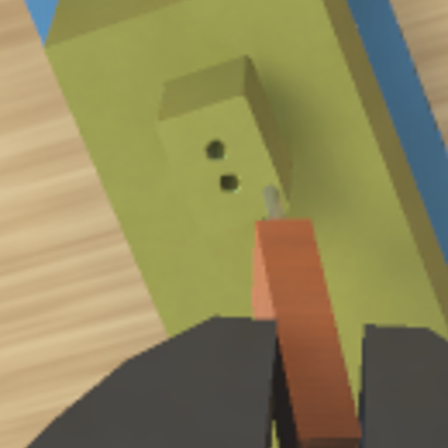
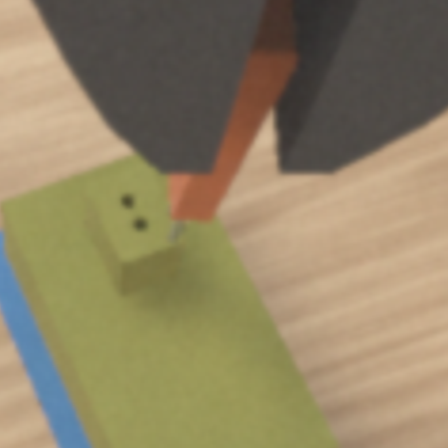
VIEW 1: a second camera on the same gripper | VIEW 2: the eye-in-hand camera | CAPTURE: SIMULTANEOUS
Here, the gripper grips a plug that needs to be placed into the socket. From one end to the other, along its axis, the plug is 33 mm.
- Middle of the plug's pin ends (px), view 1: (270, 208)
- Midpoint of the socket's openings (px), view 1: (223, 167)
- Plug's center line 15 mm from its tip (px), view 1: (294, 322)
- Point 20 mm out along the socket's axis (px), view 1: (204, 305)
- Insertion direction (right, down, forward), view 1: [0.06, -0.44, 0.90]
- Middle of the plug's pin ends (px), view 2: (172, 225)
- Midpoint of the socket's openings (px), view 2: (134, 212)
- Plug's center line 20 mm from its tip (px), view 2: (225, 113)
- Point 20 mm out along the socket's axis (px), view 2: (145, 89)
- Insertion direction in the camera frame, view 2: [0.00, 0.43, 0.90]
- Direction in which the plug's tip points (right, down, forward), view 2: [-0.14, 0.39, 0.91]
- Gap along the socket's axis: 1 mm
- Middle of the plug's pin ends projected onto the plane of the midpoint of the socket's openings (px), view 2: (171, 233)
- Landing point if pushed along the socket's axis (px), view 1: (270, 199)

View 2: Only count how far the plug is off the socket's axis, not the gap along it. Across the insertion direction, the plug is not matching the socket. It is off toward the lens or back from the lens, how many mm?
Toward the lens, 2 mm.

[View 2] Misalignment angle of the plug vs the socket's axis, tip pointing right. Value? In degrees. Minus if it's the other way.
-8

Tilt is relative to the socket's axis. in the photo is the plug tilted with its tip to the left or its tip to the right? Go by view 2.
left

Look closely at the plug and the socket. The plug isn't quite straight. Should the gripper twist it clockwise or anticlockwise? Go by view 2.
anticlockwise

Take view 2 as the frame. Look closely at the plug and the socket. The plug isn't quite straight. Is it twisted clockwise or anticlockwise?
clockwise

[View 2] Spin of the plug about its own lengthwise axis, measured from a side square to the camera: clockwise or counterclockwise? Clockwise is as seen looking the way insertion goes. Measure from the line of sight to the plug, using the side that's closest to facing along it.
Counterclockwise

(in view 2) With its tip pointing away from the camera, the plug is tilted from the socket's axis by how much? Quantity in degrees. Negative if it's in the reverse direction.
1

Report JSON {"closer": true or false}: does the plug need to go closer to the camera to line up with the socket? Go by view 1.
{"closer": true}
